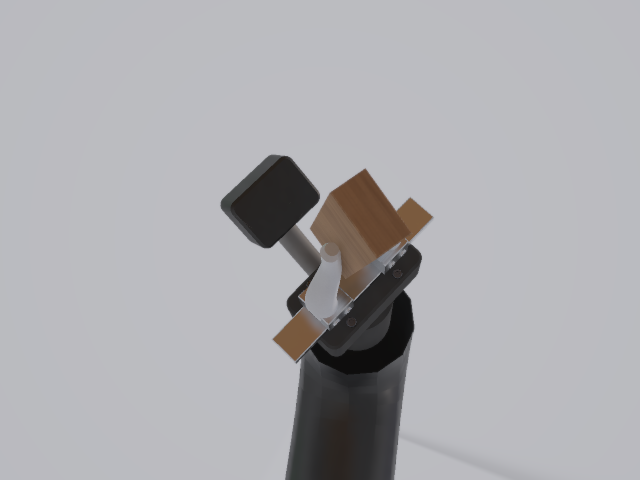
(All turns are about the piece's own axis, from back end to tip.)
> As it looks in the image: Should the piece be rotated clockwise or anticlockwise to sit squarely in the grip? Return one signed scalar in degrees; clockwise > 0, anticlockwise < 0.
-10
